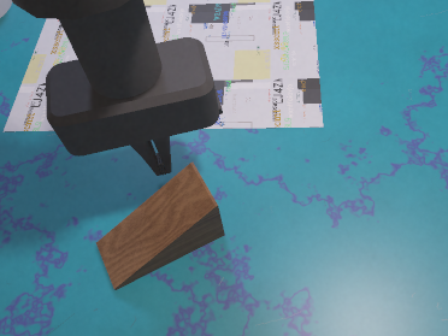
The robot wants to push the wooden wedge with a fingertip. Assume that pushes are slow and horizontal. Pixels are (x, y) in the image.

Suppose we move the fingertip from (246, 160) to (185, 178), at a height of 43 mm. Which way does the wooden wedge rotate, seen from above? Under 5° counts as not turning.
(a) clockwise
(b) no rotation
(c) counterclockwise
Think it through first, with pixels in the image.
In the image, it goes mostly left.
The center of mass is at (172, 222). Projected to the push's height, it's at (165, 205).
The push's line passes above the center of mass.
Pushing left, above the center of mass, turns it counterclockwise.
Answer: c
